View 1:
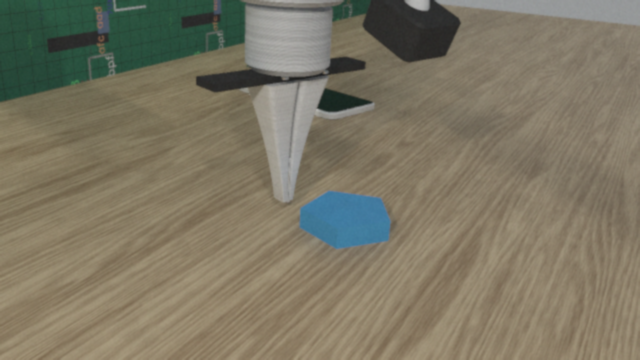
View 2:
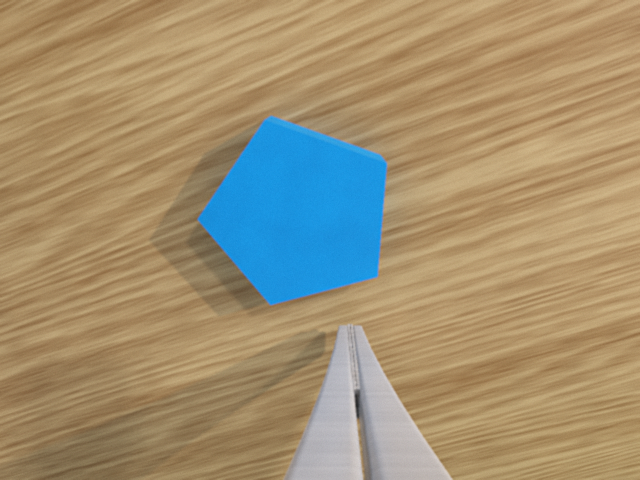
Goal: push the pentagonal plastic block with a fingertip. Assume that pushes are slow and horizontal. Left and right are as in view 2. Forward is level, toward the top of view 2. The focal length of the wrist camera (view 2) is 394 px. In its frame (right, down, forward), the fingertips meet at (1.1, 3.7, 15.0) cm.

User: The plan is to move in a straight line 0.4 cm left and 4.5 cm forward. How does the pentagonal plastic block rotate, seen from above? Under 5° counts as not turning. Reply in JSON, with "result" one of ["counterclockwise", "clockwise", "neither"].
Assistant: {"result": "counterclockwise"}
